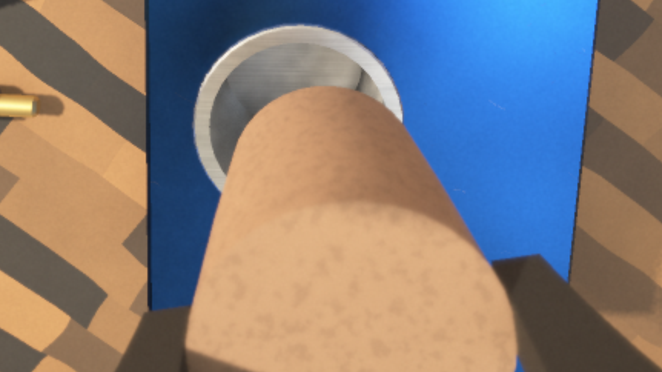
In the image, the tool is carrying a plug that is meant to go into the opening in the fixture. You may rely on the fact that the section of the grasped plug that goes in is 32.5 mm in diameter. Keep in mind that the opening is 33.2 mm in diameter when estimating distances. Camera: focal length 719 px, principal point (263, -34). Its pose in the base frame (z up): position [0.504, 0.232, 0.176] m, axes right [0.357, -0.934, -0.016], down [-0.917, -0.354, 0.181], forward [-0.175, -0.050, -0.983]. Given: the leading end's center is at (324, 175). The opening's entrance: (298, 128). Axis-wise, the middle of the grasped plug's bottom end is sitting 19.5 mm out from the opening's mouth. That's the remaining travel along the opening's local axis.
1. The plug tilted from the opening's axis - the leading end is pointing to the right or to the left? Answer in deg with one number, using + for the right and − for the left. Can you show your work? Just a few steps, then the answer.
Leading end at (324, 175)
30 mm back along its center line: (341, 293)
If it were straight, that would be at (341, 293)
The difference has a component of 0.0 px to the left
At about 8.51 px/mm, that's 0.0 / 8.51 = 0.0 mm
Its rear end leans asin(0.0 / 30) = 0° that way
So: 0
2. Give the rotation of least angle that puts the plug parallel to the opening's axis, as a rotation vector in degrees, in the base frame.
[0, 0, 0]
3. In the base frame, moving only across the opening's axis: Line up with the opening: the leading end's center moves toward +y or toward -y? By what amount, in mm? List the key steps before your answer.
Move to the right ≈ -3.6 mm, along [0.46, -0.89, 0.00]
Move further from the camera ≈ 0.2 mm, along [-0.89, -0.46, 0.00]
y: -3.6 × -0.89 + 0.2 × -0.46 = 3.1 mm
So: 3.1 mm +y
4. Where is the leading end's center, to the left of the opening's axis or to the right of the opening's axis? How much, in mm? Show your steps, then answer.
Leading end at (324, 175), opening at (298, 128)
Gap along the axis ≈ 19.5 mm
Pushed straight in, it lands at (317, 125)
Its miss has a component of 19.4 px to the right
Scale that way ≈ 5.39 px/mm
Offset = 19.4 / 5.39 = 3.6 mm
So: 3.6 mm right
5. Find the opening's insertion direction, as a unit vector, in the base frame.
[0.00, 0.00, -1.00]
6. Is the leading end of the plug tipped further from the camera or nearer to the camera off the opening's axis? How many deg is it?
0 degrees
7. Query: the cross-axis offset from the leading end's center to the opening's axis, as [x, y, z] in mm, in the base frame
[-1.8, 3.1, 0.0]
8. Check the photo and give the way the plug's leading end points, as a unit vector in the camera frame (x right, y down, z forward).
[0.02, -0.18, 0.98]
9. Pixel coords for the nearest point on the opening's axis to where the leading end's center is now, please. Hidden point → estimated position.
(302, 178)
